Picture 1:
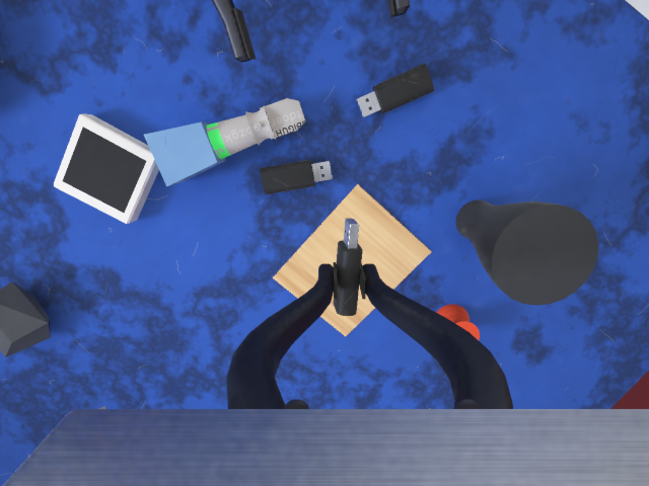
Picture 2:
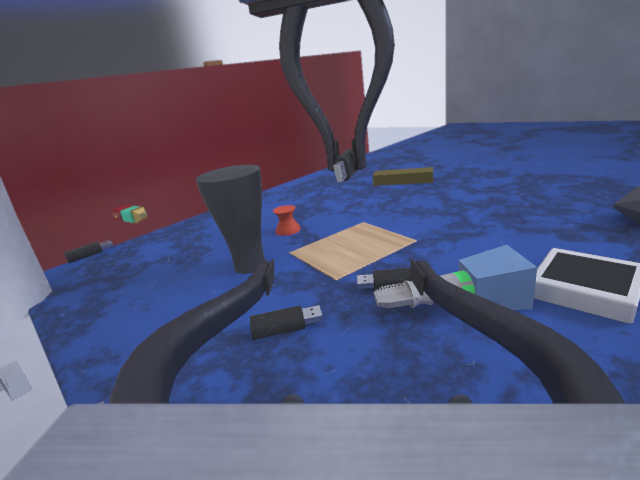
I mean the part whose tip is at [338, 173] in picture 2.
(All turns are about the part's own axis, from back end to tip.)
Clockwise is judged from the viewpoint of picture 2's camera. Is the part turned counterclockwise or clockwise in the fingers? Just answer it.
counterclockwise
